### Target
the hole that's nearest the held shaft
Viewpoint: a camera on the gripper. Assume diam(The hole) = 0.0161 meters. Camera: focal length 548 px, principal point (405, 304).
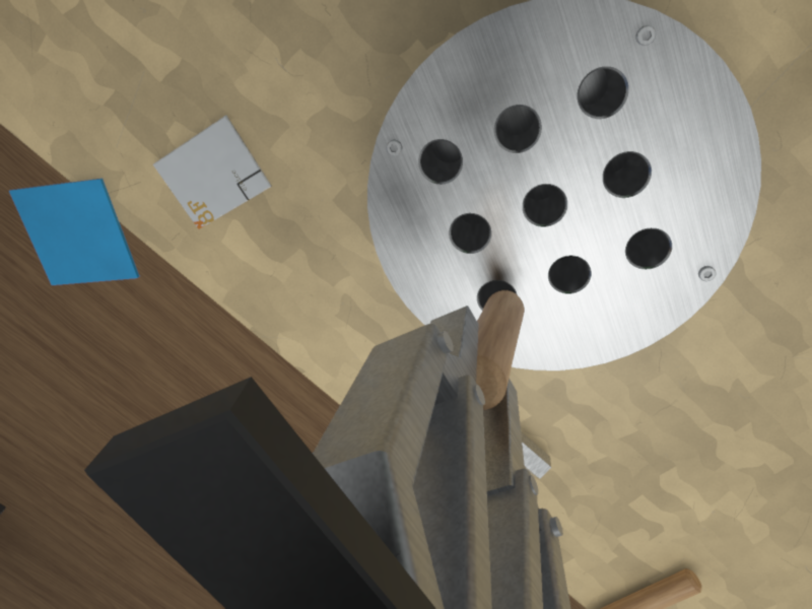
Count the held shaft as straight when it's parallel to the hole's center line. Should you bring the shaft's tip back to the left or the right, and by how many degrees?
The left, 5°
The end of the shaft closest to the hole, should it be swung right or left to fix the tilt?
It should be swung left.
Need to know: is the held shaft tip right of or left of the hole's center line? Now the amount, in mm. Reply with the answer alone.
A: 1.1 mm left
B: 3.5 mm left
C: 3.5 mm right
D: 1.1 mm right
C
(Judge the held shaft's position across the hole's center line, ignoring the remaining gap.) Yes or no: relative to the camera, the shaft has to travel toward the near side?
No
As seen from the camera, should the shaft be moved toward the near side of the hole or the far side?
far
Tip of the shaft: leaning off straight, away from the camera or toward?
Away
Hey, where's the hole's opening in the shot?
(497, 298)
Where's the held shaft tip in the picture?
(505, 308)
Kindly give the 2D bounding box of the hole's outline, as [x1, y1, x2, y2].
[478, 281, 516, 315]
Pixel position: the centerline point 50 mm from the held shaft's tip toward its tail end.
(491, 344)
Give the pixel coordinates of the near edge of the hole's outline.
(497, 281)
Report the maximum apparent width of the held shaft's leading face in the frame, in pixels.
29 px
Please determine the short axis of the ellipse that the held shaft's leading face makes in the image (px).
27 px
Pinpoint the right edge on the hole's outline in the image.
(516, 298)
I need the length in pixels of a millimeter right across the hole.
2.4
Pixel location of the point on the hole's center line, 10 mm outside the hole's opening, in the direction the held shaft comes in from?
(496, 308)
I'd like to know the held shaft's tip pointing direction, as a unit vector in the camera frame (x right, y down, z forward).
[0.26, -0.23, 0.94]
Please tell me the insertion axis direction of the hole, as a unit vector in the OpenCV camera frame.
[0.16, -0.43, 0.89]
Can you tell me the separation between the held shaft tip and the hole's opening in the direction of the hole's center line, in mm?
12.3 mm
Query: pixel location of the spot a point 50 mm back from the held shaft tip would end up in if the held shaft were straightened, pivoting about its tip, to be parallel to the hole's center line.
(505, 375)
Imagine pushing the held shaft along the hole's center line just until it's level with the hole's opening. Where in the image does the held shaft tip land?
(505, 295)
